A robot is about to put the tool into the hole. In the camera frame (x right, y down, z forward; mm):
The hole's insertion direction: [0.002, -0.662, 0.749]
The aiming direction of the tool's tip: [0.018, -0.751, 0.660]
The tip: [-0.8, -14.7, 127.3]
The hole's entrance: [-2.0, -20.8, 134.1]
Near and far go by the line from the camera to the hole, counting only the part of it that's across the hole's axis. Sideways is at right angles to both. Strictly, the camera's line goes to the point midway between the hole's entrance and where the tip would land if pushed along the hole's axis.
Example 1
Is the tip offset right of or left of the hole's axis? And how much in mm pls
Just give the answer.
1.3 mm right
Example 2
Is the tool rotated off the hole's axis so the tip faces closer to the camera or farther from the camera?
Closer
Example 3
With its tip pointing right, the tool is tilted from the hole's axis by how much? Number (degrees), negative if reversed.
0.8
